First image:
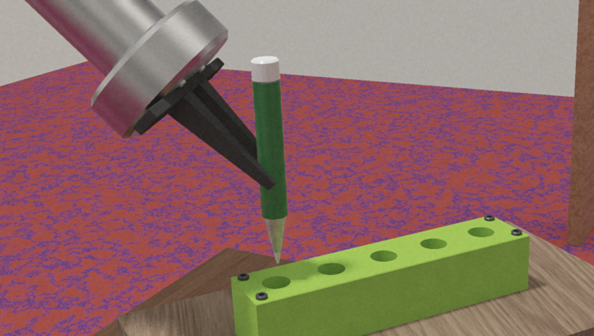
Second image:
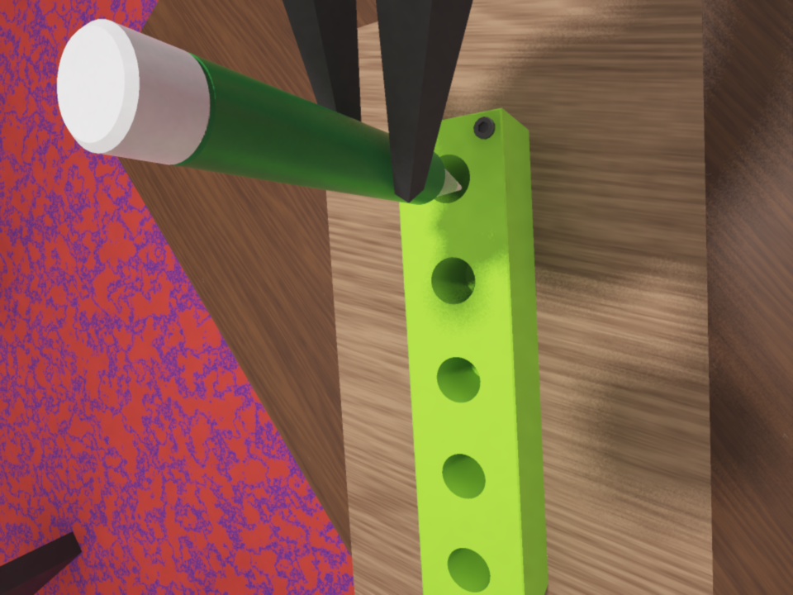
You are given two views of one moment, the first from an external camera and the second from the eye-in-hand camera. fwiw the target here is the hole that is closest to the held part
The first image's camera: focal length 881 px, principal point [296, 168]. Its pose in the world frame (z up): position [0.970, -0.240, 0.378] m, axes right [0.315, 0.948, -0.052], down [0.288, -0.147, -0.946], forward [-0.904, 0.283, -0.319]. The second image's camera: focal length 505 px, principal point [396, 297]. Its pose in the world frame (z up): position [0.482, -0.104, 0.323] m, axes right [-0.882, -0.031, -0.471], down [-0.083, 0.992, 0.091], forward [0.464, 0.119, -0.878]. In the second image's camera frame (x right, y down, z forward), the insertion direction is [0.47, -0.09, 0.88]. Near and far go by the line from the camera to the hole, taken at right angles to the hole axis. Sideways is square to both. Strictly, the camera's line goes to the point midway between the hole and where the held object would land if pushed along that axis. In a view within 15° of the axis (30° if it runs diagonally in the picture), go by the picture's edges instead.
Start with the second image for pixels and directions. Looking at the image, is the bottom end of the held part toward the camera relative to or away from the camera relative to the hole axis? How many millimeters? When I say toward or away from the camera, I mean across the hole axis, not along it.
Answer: toward, 8.2 mm
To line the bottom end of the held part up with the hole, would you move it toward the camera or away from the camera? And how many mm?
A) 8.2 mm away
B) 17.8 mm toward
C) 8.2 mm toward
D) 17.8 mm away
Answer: A
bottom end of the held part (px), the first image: [277, 262]
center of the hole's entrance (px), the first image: [276, 282]
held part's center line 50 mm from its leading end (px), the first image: [272, 177]
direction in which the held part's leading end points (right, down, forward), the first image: [0.05, 0.95, 0.32]
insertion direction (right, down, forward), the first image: [0.05, 0.95, 0.32]
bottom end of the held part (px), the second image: [459, 187]
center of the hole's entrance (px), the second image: [447, 179]
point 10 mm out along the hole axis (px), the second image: [435, 175]
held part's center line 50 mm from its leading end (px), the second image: [379, 165]
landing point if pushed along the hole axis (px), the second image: [468, 190]
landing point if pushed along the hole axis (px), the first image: [278, 275]
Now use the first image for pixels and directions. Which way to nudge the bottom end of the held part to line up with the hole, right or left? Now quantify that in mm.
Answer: left, 1.6 mm
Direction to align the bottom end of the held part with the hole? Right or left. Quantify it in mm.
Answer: left, 1.6 mm
